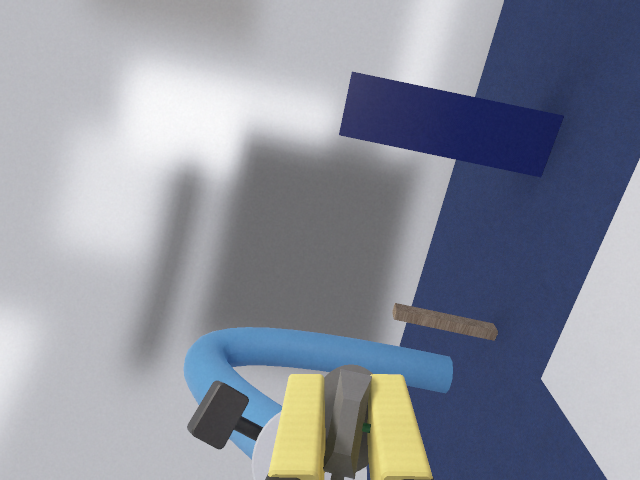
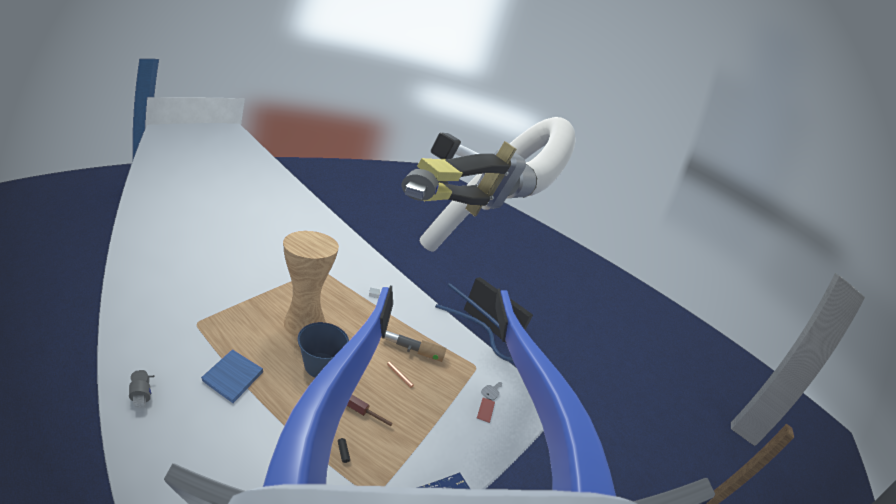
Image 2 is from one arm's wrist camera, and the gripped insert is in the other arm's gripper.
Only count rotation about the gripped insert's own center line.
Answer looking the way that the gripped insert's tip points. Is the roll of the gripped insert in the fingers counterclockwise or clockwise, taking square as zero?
clockwise

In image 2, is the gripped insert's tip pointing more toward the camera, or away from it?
toward
